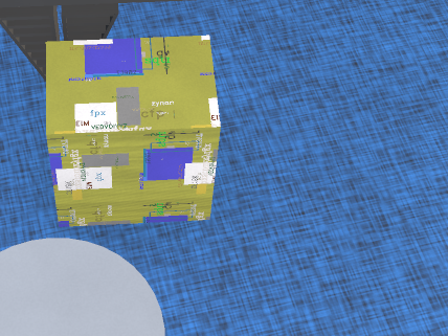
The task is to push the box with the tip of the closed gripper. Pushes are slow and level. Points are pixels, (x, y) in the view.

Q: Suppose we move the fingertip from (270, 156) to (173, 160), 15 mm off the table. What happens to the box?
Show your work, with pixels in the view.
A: In the view, it goes mostly left.
The center of mass is at (131, 134). Projected to the push's height, it's at (131, 162).
The push's line passes through the center of mass.
Pushing left, through the center of mass, slides it with almost no turn.
Answer: It slides along with almost no turn.
